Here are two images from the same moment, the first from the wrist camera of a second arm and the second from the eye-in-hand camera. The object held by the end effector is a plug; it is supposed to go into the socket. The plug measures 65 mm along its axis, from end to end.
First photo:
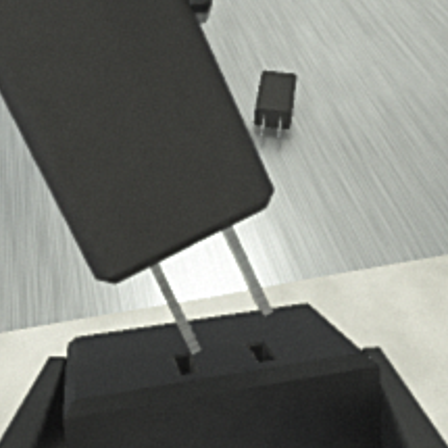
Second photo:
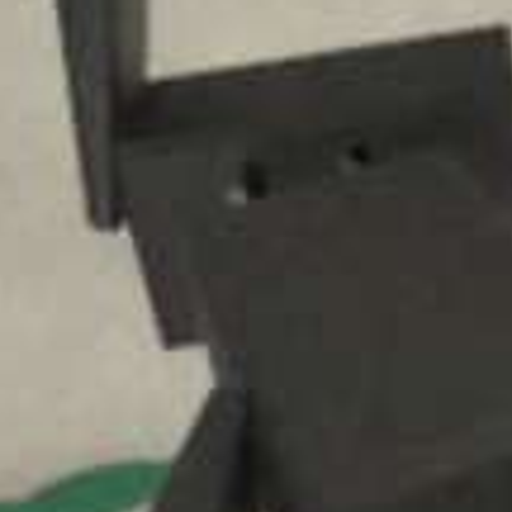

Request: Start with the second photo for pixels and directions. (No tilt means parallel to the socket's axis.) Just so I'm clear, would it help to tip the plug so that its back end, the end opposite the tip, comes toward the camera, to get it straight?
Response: No

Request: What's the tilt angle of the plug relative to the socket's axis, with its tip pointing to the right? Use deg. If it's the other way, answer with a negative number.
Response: -18.7

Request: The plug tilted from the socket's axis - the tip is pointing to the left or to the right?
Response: left

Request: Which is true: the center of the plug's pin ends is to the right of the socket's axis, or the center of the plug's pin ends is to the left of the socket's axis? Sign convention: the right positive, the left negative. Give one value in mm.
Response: -1.6

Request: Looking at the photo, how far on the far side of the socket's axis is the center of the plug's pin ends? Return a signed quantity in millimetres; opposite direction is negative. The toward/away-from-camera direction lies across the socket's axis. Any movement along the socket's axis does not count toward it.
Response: -0.9
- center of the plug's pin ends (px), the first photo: [229, 327]
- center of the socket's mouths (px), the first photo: [223, 357]
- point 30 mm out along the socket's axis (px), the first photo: [208, 175]
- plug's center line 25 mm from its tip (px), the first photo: [163, 189]
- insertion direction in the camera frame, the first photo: [0.08, 0.99, 0.09]
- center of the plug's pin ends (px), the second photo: [292, 197]
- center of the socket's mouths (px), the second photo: [310, 183]
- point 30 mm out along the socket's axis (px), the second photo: [280, 333]
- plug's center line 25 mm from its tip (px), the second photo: [353, 302]
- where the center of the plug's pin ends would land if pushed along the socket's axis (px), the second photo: [297, 174]
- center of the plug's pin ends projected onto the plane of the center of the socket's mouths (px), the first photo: [232, 359]
